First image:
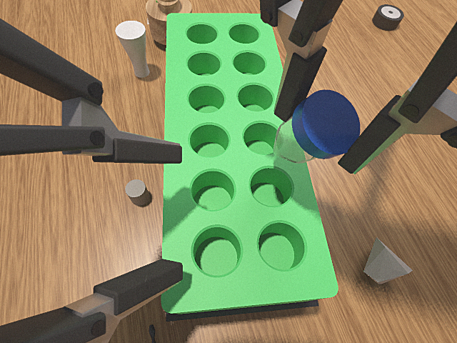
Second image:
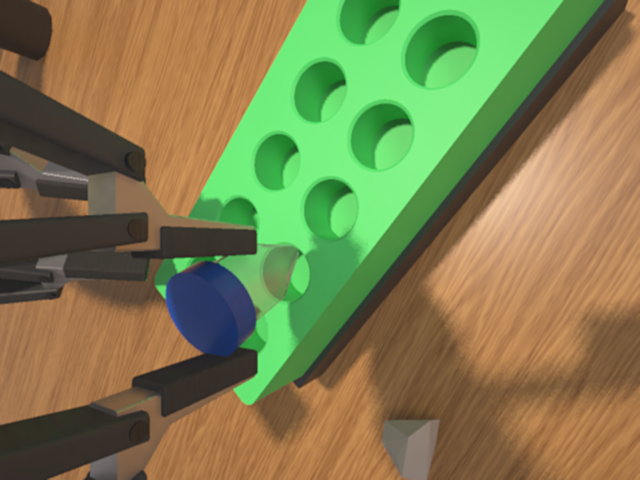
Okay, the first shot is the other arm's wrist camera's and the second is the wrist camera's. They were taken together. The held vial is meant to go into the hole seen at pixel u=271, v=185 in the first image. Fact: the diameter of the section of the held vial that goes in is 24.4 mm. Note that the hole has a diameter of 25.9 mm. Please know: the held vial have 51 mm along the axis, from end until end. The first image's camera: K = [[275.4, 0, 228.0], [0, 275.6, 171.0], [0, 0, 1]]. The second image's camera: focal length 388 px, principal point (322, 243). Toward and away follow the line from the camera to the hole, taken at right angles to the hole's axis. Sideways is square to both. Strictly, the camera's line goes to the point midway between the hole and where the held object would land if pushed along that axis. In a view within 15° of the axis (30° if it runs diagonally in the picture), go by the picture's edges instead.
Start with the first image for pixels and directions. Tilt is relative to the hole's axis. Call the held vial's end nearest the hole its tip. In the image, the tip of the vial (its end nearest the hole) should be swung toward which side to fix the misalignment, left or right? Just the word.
right
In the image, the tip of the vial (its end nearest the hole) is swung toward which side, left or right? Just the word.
left
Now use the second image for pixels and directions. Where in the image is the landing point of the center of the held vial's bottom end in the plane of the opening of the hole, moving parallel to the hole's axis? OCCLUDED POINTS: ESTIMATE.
(309, 250)
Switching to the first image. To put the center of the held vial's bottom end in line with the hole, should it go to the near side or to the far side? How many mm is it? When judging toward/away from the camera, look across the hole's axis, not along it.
16 mm to the near side
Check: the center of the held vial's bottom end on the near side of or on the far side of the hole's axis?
Far side
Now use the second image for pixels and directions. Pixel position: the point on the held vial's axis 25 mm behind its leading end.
(253, 278)
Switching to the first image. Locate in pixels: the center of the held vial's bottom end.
(277, 151)
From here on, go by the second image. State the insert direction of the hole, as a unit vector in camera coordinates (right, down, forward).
[0.49, -0.01, 0.87]
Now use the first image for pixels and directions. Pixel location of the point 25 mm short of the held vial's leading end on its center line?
(299, 139)
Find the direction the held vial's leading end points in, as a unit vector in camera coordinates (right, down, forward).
[-0.29, 0.18, 0.94]
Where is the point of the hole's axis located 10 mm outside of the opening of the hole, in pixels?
(274, 178)
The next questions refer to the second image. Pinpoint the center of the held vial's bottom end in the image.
(292, 251)
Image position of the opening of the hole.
(283, 273)
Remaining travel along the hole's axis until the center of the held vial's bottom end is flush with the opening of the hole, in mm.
13 mm
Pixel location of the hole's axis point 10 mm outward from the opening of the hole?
(270, 274)
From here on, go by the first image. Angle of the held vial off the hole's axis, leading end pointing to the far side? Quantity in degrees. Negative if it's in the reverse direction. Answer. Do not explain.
9
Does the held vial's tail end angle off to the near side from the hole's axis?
Yes
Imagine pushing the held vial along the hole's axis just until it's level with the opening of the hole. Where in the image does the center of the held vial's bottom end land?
(273, 162)
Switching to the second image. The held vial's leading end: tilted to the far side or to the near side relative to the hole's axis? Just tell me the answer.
Near side
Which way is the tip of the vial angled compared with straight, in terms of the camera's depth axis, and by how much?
Toward the camera, 4°
